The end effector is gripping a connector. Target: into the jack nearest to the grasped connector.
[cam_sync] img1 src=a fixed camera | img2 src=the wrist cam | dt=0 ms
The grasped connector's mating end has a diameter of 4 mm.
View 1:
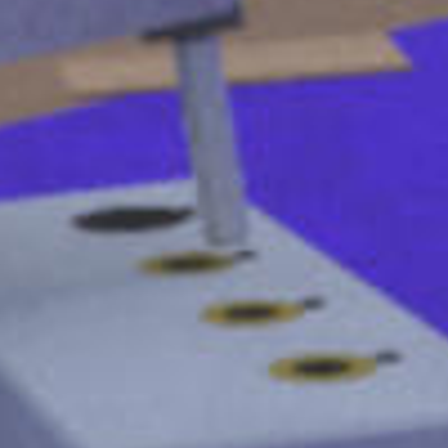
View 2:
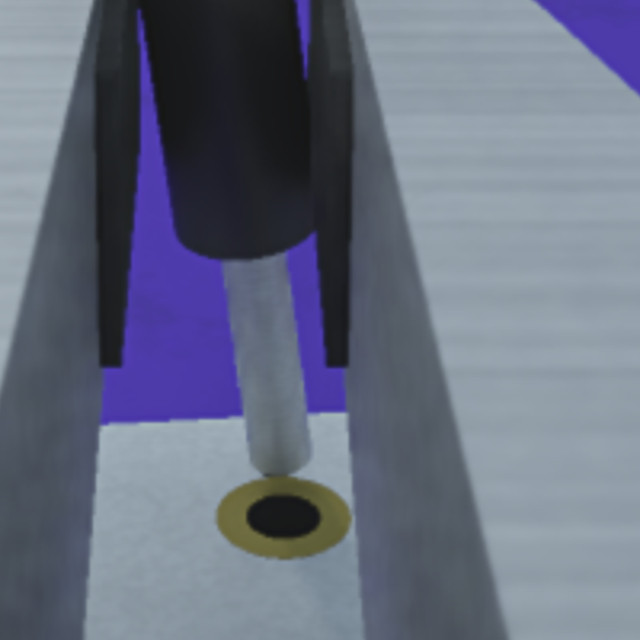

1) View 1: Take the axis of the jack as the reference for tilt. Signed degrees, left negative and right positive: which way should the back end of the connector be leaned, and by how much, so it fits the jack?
+5°
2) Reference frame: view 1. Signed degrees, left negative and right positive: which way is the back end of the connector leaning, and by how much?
-5°
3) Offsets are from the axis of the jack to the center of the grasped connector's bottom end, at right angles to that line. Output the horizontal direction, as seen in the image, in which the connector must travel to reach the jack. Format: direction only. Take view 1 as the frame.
left
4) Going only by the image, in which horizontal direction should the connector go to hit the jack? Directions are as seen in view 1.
Leftward
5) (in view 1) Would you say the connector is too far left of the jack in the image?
No
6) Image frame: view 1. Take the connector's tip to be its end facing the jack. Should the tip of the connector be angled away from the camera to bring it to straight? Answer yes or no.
yes
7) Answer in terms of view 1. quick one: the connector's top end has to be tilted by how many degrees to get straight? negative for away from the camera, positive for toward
+6°
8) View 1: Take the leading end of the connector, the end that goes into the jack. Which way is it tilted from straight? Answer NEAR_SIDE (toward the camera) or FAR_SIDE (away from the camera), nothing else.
NEAR_SIDE
